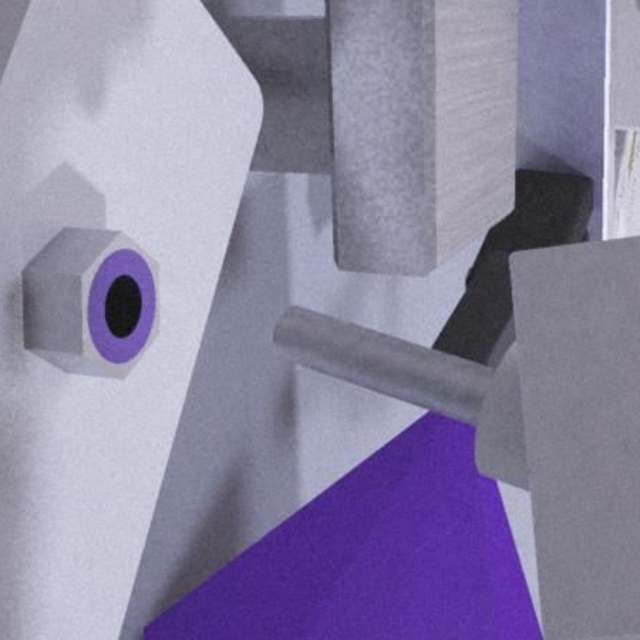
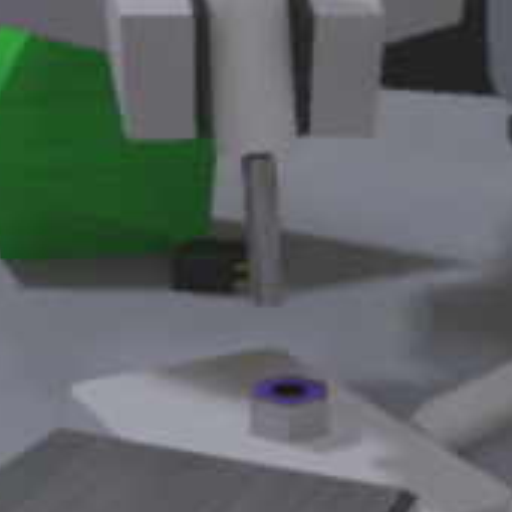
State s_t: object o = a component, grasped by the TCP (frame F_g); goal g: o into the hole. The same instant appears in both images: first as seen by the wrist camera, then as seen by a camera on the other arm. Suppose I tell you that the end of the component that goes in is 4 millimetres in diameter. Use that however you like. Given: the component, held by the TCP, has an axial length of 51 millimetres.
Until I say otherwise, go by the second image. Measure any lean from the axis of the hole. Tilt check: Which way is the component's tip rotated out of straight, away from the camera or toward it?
The tip is rotated 12° toward the camera.
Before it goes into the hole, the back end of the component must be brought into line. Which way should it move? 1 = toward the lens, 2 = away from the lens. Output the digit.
1
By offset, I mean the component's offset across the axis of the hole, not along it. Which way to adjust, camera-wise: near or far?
Far.
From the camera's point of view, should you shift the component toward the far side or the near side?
The far side
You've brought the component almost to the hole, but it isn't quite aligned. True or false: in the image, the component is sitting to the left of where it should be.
True
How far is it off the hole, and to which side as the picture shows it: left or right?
2.4 mm to the left
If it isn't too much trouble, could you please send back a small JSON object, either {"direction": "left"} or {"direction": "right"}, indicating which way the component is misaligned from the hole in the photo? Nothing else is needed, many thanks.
{"direction": "left"}
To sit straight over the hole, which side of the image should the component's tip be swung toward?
Left
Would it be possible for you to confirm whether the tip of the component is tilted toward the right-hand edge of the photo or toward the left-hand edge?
It is tilted toward the right-hand edge.
